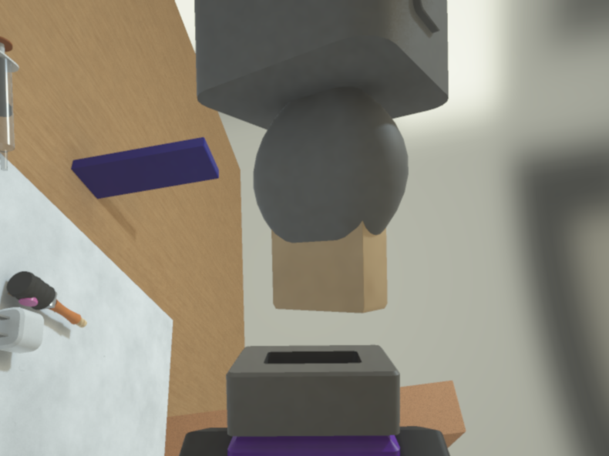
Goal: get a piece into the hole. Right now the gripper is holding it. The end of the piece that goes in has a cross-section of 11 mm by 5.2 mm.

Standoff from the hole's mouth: 8.0 mm
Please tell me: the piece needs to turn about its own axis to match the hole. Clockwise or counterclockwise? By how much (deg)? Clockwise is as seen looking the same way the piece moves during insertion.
35° counterclockwise
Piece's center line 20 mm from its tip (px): (325, 117)
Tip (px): (329, 308)
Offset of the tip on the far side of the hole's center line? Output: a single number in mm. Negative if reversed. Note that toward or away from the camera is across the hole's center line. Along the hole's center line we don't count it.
-10.9
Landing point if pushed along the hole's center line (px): (329, 382)
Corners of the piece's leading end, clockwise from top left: (275, 308), (302, 305), (384, 308), (362, 313)
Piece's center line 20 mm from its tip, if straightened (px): (327, 115)
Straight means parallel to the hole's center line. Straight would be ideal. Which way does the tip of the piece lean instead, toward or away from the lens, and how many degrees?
Toward the lens, 2°
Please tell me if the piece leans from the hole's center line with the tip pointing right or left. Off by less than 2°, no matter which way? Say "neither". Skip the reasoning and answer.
neither
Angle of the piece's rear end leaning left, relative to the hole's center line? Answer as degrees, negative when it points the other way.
+1
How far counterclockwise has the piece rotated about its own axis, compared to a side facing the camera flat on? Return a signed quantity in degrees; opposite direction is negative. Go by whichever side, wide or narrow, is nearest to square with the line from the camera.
-32
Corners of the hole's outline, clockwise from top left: (268, 351), (357, 350), (362, 363), (262, 364)
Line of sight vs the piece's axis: 84°
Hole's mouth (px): (312, 357)
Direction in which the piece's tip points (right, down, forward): [0.02, 1.00, 0.02]
